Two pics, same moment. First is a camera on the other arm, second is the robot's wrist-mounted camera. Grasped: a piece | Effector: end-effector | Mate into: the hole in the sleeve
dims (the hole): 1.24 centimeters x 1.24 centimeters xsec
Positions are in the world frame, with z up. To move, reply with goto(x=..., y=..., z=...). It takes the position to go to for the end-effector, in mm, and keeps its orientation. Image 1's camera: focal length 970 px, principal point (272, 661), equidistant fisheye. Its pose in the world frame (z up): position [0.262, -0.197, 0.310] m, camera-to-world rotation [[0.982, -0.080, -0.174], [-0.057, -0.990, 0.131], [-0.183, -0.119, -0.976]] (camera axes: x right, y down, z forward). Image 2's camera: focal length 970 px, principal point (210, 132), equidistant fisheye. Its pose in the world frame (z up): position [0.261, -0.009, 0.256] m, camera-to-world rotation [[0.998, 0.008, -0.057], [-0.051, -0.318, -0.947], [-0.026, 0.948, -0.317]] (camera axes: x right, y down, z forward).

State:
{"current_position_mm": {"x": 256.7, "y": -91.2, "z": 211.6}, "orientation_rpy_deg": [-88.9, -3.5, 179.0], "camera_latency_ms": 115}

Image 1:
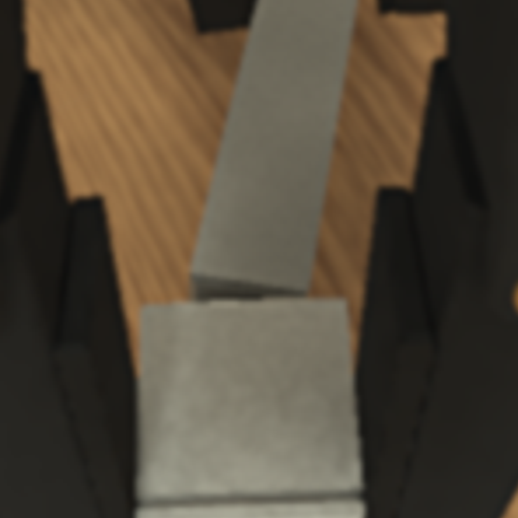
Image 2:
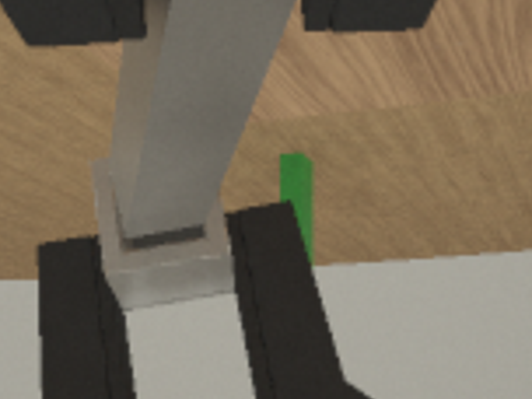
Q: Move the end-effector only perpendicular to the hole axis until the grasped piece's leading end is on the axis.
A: goto(x=256.7, y=-91.2, z=211.6)
